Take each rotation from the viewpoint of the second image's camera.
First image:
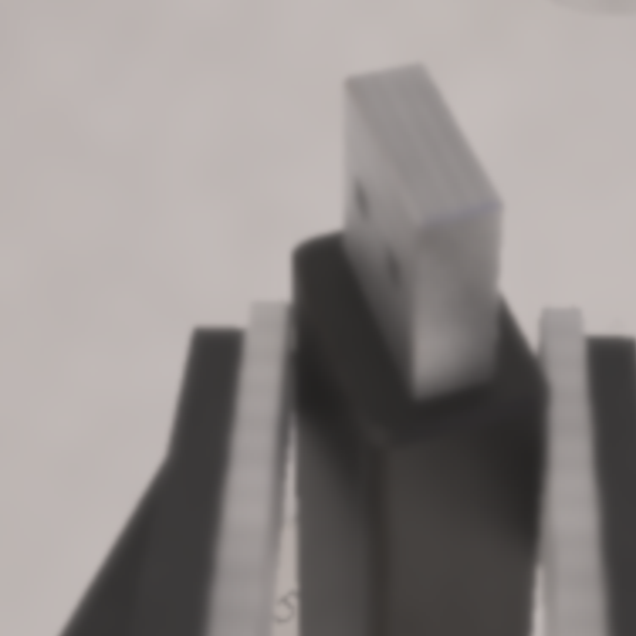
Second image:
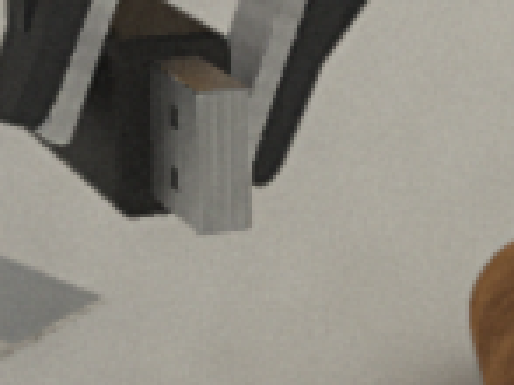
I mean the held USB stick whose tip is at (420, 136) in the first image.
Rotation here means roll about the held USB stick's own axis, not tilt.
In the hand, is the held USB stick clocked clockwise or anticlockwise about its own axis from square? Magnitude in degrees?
Anticlockwise, 20°
